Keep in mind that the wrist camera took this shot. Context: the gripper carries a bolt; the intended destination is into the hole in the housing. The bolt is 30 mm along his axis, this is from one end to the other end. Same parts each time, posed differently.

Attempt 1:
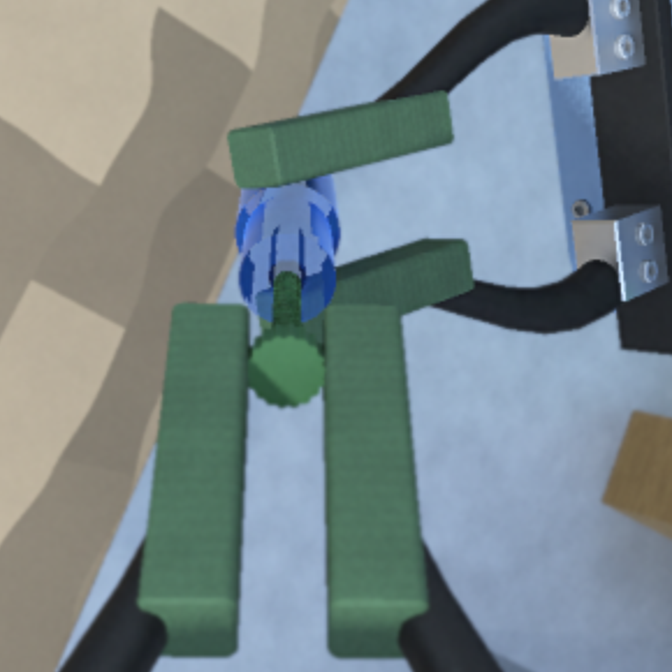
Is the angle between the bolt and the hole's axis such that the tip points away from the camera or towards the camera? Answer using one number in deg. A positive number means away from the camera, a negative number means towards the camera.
0
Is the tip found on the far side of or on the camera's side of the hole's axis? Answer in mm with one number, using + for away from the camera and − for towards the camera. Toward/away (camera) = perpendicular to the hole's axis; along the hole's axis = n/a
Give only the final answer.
0.0
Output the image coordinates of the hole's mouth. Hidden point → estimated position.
(287, 279)

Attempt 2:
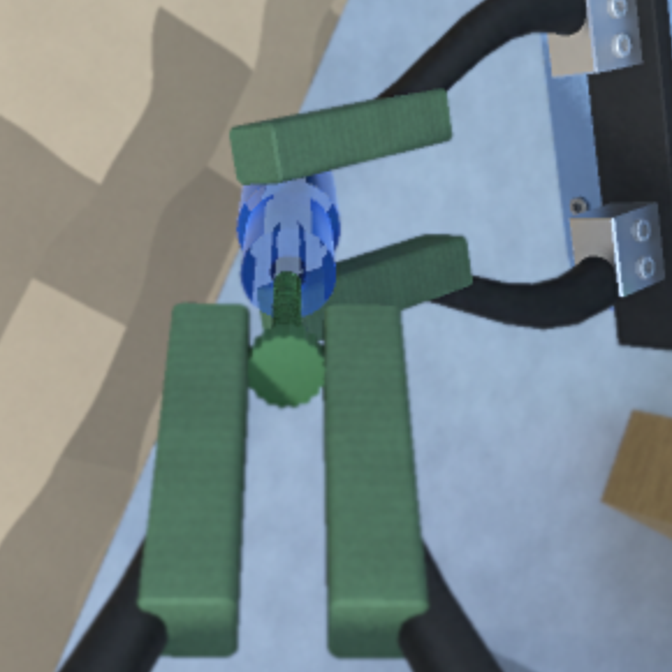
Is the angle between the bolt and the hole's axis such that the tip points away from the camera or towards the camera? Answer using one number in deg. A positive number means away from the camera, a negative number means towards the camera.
0
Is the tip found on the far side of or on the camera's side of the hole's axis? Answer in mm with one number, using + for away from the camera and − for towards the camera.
-0.1
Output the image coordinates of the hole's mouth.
(288, 274)
